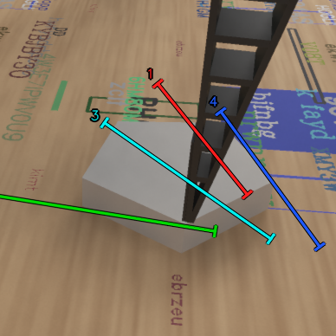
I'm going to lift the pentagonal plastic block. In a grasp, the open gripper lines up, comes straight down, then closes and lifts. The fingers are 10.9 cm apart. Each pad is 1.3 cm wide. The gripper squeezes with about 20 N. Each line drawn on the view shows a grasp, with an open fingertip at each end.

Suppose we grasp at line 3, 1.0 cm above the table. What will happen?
It's held firmly, and lifts cleanly.
